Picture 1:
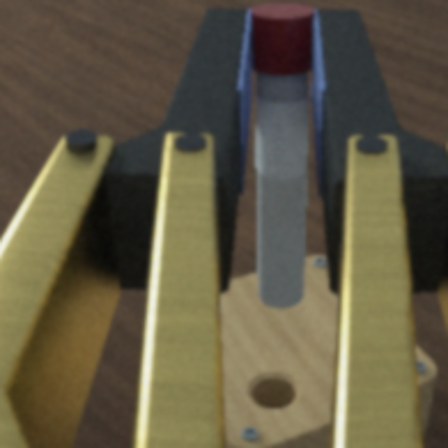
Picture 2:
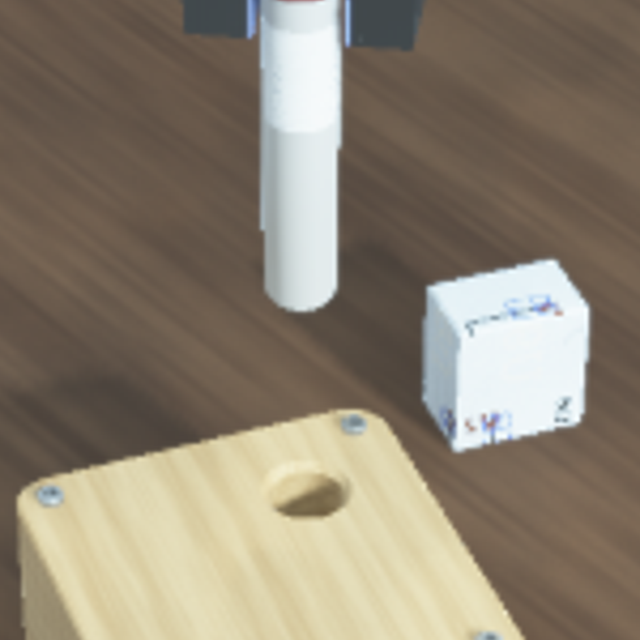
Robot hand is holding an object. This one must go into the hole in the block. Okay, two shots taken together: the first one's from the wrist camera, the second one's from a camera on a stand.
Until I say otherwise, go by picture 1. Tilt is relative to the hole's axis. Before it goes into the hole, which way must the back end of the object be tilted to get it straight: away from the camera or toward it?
The back end must be tilted 6° toward the camera.
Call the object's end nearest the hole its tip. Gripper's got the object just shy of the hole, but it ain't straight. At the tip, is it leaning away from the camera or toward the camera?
Toward
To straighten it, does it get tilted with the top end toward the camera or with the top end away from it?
Top toward
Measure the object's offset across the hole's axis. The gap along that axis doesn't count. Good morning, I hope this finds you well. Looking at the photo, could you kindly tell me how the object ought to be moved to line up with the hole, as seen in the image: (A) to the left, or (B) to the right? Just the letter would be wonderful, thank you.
A
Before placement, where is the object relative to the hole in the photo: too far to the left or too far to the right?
It's too far to the right.
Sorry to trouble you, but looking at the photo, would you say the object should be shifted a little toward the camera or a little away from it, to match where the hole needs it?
away
